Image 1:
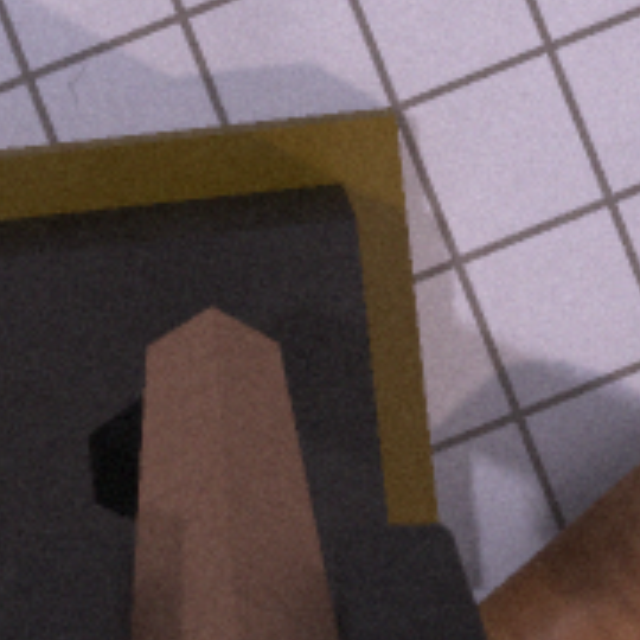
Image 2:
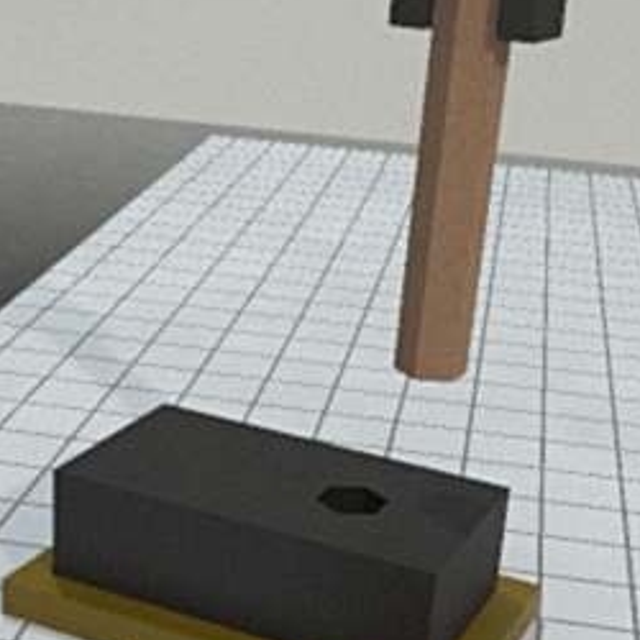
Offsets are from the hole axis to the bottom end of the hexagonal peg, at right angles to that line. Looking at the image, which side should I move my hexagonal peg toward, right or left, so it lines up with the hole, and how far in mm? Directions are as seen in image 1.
Left, 6.6 mm

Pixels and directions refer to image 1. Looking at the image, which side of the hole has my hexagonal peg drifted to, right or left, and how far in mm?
Right, 6.6 mm

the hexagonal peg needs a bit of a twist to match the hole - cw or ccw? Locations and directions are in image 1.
ccw

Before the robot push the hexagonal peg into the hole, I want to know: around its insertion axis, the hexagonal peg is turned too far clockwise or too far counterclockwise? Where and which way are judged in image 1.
Too far clockwise

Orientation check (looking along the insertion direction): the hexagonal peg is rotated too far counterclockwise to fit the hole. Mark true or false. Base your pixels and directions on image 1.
False

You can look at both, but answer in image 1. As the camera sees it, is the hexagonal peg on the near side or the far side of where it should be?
the near side

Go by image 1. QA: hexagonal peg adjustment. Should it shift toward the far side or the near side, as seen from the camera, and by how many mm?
Far side, 16.8 mm

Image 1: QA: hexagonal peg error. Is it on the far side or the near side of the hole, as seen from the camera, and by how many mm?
Near side, 16.8 mm
